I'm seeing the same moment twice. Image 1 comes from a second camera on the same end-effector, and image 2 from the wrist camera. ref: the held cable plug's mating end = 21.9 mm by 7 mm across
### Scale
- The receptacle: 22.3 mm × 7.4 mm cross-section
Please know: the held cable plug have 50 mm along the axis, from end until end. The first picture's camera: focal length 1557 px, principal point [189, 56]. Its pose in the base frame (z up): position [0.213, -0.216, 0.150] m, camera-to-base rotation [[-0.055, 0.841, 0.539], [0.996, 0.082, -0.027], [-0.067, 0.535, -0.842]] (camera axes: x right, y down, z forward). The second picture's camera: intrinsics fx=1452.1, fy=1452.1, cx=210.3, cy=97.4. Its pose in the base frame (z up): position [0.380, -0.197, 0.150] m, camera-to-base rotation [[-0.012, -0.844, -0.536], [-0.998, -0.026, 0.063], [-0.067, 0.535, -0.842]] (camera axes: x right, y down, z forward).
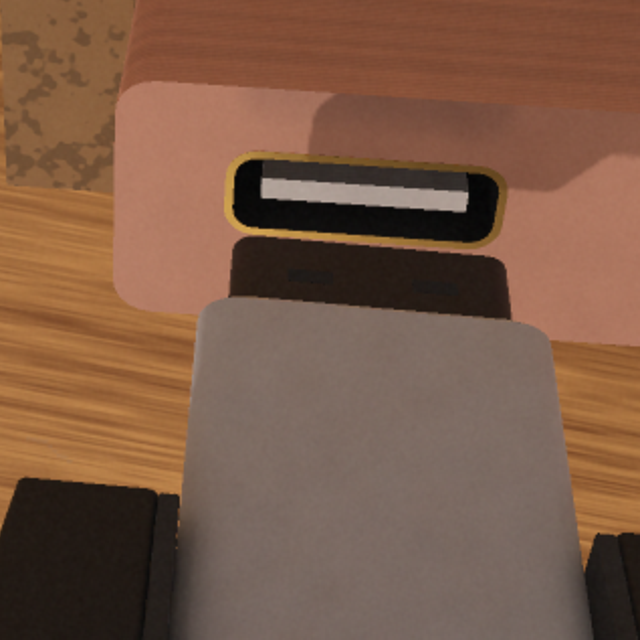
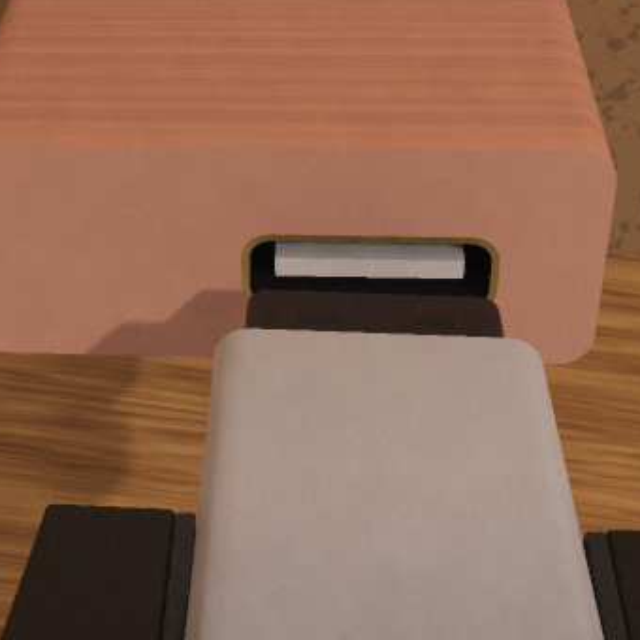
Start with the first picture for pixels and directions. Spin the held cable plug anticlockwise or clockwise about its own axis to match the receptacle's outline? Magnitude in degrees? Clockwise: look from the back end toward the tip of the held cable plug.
1° anticlockwise
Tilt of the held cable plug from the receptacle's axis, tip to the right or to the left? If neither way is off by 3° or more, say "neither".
neither
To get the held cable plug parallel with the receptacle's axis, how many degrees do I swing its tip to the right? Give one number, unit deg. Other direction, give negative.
-1
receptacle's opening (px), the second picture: [369, 273]
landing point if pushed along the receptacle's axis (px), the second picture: [369, 264]
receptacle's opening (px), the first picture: [364, 200]
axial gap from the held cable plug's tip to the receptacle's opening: 8.4 mm
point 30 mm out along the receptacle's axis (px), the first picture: [376, 468]
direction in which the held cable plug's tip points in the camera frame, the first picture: [0.07, -0.61, 0.79]
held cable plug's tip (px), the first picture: [366, 274]
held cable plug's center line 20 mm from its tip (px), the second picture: [380, 482]
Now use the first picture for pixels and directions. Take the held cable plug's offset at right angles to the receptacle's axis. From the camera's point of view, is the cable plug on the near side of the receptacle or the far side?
The far side.
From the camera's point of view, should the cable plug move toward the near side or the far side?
Toward the near side.
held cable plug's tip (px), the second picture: [371, 325]
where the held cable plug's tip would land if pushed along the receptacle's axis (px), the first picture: [363, 210]
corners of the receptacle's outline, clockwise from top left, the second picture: [248, 240], [493, 244], [487, 306], [250, 302]
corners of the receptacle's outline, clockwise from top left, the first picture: [235, 156], [502, 174], [490, 244], [231, 226]
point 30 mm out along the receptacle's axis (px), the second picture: [379, 526]
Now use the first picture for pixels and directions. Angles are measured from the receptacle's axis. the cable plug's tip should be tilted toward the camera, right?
no
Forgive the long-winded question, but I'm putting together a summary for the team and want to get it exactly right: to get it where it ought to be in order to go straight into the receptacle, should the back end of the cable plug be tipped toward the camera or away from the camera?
Toward
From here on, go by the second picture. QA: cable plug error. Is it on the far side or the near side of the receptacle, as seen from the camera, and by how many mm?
Near side, 1.1 mm
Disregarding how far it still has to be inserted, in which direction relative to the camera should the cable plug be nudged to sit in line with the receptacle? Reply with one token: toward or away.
away
